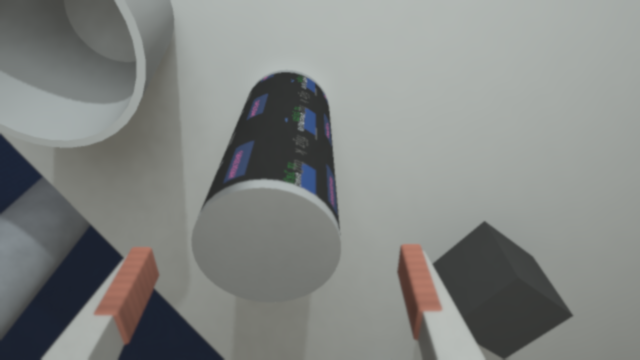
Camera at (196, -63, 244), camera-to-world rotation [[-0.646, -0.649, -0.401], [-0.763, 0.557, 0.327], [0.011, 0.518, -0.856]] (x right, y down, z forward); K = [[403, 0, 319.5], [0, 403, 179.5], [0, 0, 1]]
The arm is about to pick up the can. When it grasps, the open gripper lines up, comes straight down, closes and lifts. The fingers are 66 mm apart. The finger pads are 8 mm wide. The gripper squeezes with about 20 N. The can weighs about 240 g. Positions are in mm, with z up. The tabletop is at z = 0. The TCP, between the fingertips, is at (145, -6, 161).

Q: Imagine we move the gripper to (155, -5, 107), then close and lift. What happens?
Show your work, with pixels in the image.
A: Open fingertips: (182, 148) and (356, 146)
Their height above the table: 107 mm
Way in: clear.
The fingers overlap it by 27 mm from their tips.
They meet a corner or a slope.
That's too steep for friction to hold.
Answer: It slips out as the fingers close.
